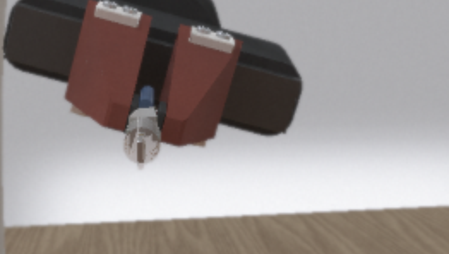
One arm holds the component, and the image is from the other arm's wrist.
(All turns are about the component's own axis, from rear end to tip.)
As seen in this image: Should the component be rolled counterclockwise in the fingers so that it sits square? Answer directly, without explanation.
no
